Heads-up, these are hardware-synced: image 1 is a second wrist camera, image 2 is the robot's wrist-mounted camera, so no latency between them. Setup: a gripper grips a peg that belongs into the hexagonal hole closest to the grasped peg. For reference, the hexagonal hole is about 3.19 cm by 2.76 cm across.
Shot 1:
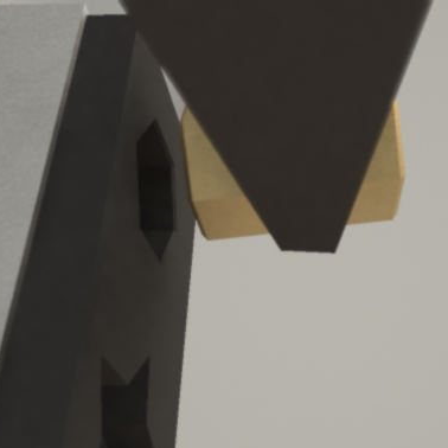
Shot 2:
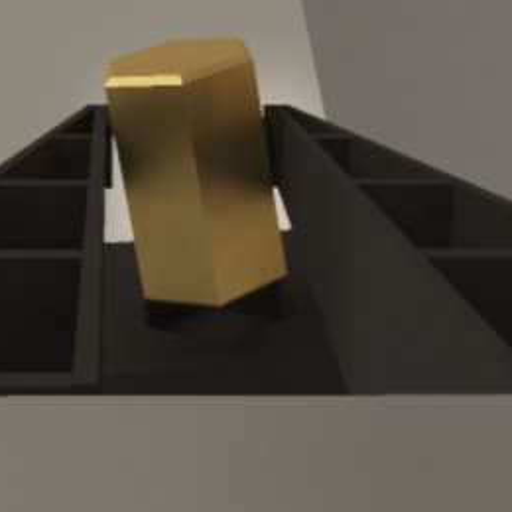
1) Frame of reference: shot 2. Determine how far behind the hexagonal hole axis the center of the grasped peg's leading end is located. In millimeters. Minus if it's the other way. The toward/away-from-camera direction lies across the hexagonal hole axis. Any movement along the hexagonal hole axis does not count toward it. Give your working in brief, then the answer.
Shot 2: leading end at (212, 273), hexagonal hole at (216, 301)
Shot 1: leading end at (193, 171), hexagonal hole at (159, 193)
Let g be the gap along the axis, d the offset away from shot 2's camera, and s the offset to the right in shot 2
s ≈ -0.5 mm
In shot 2 it looks 5.2 mm out along the axis: 0.89 g + 0.45 d = 5.2
In shot 1 it looks -4.5 mm across the axis (down is positive): 0.64 d + 0.77 s = -4.5
Solving: g = 9.1 mm, d = -6.4 mm
Answer: -6.4
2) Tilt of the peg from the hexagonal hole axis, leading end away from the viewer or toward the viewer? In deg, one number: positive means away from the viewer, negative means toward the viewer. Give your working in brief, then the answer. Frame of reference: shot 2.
If it were straight, the peg would be seen about 65° from end-on
It's seen about 64° from end-on
Its rear end leans 65 - 64 = 1° toward the viewer, so its leading end points away from the viewer
Answer: 1
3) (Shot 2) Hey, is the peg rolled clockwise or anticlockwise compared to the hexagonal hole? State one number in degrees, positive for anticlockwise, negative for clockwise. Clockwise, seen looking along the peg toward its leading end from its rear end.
0
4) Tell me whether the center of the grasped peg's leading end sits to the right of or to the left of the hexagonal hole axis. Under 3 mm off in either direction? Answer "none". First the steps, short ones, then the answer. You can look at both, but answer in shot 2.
Leading end at (212, 273), hexagonal hole at (216, 301)
Gap along the axis ≈ 9.0 mm
Pushed straight in, it lands at (215, 316)
Its miss has a component of 2.5 px to the left
Scale that way ≈ 5.12 px/mm
Offset = 2.5 / 5.12 = 0.5 mm
Answer: none
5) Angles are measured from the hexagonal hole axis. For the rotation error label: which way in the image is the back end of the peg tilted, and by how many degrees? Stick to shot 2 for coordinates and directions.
Left, 6°
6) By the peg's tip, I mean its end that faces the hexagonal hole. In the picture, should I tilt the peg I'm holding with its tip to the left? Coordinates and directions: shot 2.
Yes
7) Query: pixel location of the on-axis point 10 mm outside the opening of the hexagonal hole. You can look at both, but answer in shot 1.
(203, 192)
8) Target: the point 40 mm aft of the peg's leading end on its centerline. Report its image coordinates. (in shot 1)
(376, 152)
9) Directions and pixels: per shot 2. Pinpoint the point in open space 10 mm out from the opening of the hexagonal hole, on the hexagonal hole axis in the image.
(214, 254)
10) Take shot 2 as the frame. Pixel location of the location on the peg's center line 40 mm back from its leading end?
(177, 73)
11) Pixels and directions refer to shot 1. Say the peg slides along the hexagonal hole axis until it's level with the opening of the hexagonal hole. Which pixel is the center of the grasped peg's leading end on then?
(151, 172)
